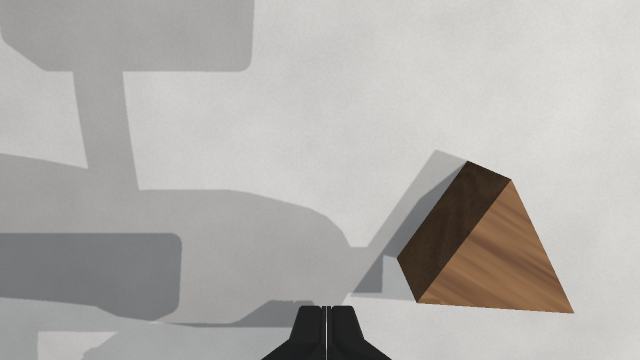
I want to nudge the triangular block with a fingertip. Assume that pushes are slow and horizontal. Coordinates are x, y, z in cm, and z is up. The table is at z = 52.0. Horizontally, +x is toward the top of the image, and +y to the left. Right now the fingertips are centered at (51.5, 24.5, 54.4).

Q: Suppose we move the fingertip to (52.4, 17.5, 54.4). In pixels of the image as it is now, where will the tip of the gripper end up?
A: (541, 298)

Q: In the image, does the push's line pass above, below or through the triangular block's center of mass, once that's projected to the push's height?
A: Below it

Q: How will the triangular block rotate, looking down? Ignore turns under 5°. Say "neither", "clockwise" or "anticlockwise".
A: anticlockwise

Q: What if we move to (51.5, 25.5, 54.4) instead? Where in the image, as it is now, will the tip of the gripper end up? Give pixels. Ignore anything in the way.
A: (294, 320)

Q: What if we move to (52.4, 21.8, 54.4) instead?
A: (408, 296)
